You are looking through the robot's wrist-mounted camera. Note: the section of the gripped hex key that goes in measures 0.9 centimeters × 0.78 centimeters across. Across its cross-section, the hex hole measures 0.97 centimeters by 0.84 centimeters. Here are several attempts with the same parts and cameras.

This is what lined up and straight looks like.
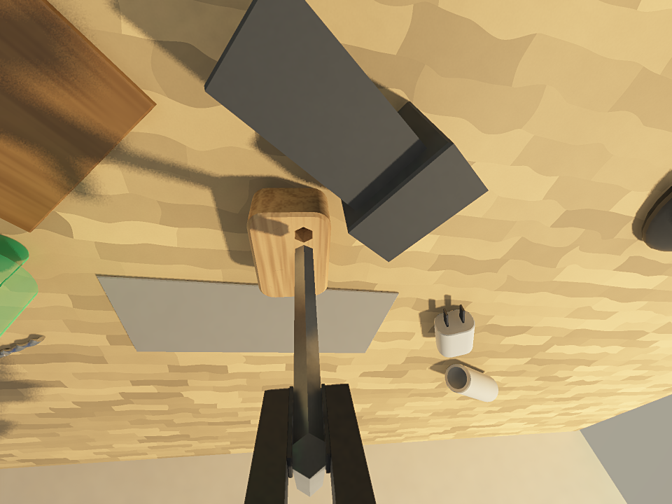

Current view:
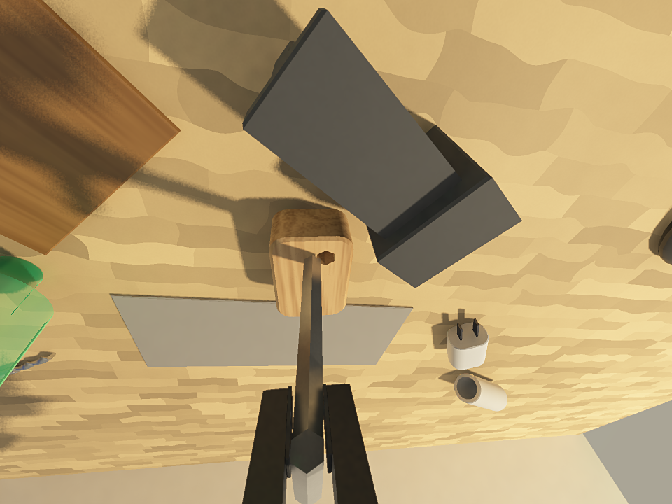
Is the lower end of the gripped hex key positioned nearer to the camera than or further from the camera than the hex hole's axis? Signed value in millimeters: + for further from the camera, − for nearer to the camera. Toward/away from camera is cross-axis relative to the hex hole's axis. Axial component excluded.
-0.2
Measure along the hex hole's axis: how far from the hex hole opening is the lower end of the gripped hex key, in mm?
2.2 mm

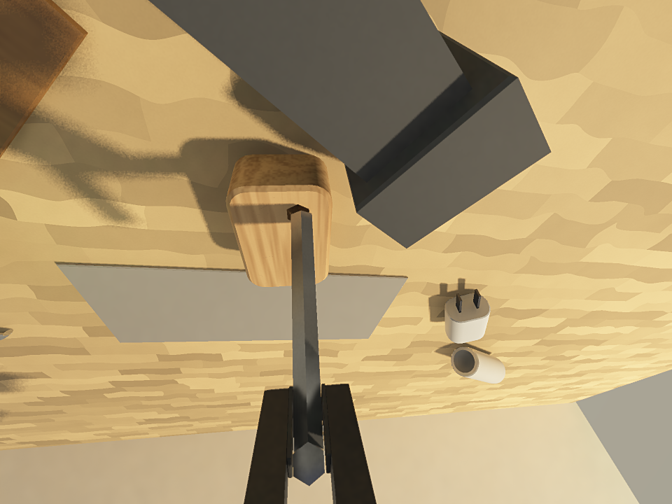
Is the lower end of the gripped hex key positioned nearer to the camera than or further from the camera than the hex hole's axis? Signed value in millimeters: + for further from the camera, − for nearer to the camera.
-0.1
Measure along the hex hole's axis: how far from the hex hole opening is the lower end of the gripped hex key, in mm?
1.3 mm
